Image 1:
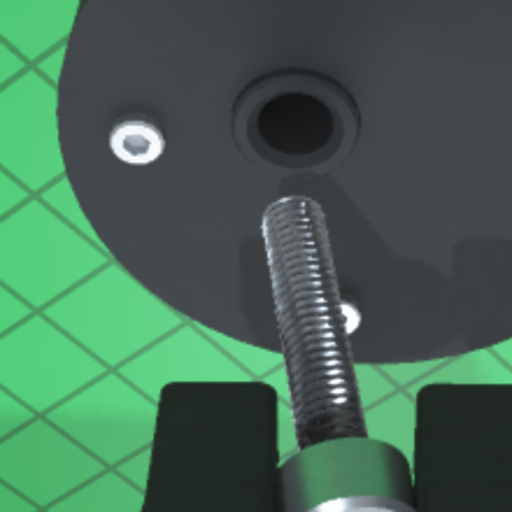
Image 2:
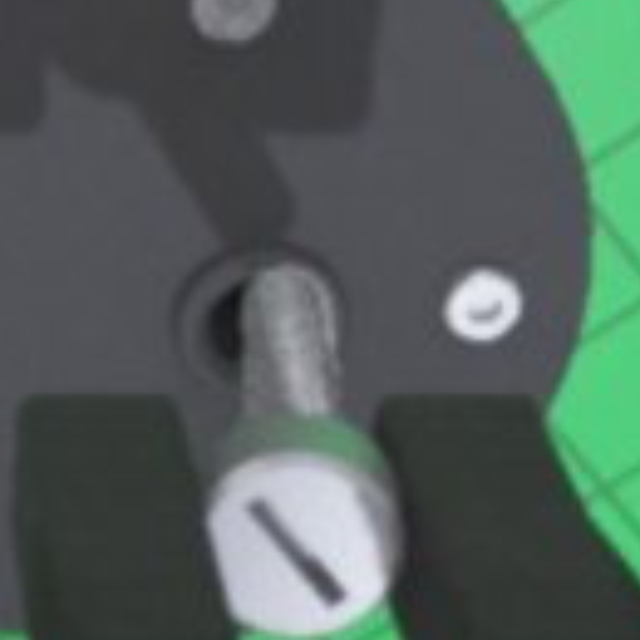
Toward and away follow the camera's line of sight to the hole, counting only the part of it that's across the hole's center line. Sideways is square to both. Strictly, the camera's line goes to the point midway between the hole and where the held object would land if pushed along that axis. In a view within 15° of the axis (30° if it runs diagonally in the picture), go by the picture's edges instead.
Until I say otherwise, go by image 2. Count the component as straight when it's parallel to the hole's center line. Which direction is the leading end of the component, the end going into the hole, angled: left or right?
right

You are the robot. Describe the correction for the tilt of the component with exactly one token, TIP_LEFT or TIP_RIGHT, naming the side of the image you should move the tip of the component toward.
TIP_LEFT

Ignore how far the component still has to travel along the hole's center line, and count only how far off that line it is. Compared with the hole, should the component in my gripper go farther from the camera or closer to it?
It should go farther from the camera.

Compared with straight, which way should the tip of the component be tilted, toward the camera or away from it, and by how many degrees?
Toward the camera, 10.1°

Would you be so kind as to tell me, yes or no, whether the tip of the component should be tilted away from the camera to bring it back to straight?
No

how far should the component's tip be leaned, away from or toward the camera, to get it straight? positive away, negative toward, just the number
-10.1°

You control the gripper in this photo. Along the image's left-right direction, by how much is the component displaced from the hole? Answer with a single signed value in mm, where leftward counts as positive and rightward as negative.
-2 mm

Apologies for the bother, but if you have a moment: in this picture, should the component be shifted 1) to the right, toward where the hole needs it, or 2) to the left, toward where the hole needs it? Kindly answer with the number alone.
2

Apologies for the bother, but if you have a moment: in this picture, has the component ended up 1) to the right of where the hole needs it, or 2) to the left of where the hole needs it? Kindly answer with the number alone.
1
